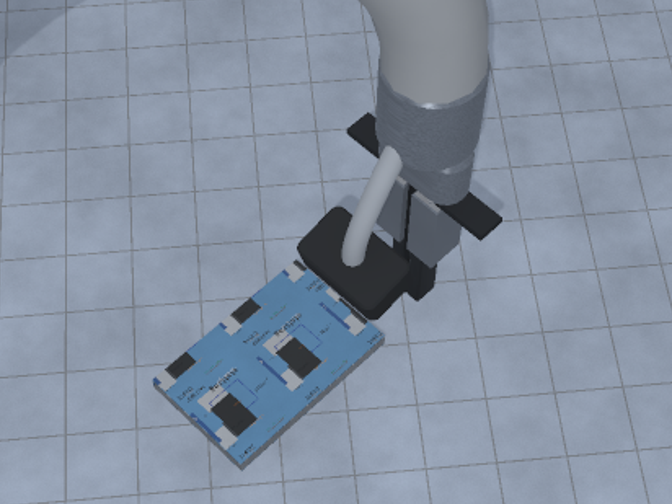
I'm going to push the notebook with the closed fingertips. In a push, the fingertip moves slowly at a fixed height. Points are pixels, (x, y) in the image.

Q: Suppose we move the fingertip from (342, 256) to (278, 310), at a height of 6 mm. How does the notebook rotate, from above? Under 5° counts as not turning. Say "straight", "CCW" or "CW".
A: CCW
